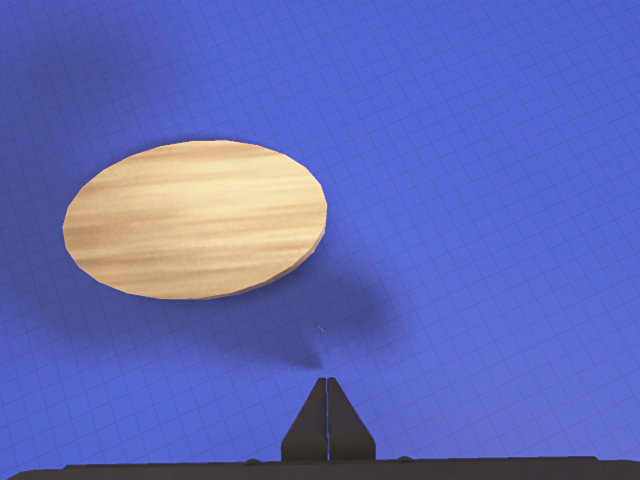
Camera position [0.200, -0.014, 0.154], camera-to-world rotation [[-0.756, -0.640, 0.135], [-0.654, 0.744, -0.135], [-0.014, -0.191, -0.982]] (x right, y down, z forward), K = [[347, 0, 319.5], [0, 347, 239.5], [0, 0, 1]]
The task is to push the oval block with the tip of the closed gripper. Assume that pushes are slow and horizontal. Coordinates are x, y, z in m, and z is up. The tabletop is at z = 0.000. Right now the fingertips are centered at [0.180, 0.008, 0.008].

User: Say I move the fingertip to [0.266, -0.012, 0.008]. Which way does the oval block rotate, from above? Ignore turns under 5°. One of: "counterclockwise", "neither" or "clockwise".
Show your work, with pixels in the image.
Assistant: The push goes from [326, 381] to [207, 208].
In the image, it goes mostly up.
The center of mass is at [200, 220].
The push's line passes right of the center of mass.
Pushing up, right of the center of mass, turns it counterclockwise.
Answer: counterclockwise

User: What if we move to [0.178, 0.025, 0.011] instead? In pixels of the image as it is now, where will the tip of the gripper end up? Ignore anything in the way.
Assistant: [301, 424]

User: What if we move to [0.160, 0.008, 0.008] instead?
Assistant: [366, 417]
